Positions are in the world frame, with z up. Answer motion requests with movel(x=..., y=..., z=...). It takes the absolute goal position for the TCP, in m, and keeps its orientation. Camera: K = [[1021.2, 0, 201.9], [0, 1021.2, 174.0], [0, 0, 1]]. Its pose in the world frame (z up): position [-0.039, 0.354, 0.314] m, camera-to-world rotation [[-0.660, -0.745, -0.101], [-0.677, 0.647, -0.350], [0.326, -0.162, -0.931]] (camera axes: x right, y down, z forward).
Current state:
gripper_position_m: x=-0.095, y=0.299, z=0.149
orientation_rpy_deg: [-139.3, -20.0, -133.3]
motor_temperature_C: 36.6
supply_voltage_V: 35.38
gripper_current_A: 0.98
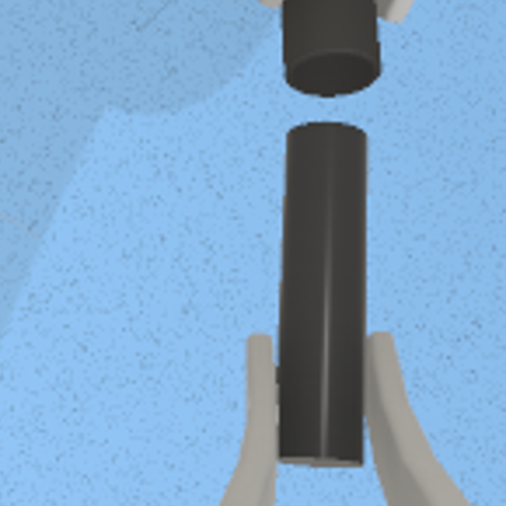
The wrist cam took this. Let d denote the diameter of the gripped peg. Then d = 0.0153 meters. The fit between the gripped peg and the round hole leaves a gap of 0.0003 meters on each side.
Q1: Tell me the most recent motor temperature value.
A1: 36.6 C
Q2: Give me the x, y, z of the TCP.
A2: x=-0.095, y=0.299, z=0.149
